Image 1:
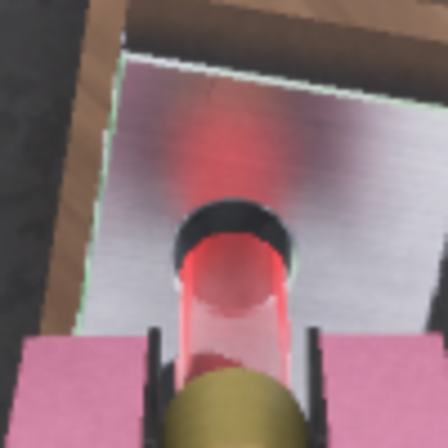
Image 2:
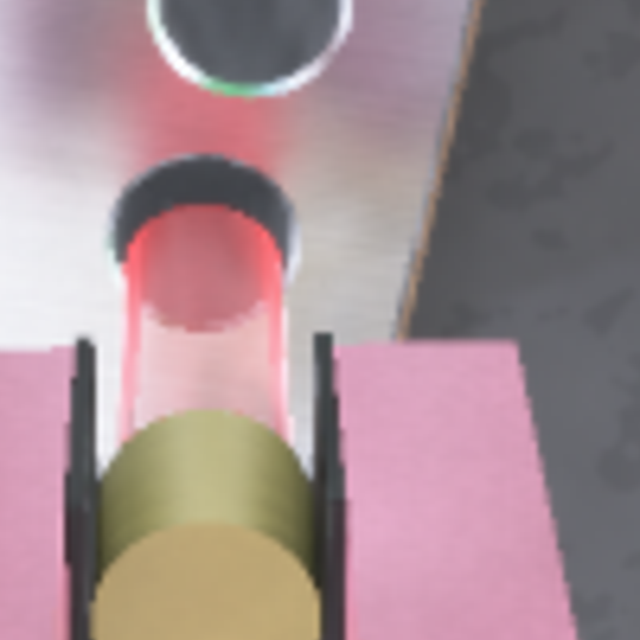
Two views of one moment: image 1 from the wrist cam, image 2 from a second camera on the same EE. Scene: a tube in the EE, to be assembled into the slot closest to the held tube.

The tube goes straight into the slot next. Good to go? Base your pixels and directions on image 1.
Yes. It's lined up and straight, so push it straight in.
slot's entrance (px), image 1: x=233, y=258
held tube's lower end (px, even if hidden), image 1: x=233, y=275
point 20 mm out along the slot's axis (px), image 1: x=234, y=360
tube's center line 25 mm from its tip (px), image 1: x=234, y=410
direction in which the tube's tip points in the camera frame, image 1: [-0.02, -0.47, 0.88]
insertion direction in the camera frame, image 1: [-0.02, -0.47, 0.88]
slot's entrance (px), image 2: x=202, y=244
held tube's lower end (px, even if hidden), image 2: x=202, y=268
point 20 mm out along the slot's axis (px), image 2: x=204, y=398
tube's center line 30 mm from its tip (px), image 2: x=205, y=520
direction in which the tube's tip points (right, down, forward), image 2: [-0.02, -0.47, 0.88]
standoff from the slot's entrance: 3.4 mm
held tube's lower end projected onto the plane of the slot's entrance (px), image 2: x=202, y=243
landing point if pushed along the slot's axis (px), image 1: x=233, y=259
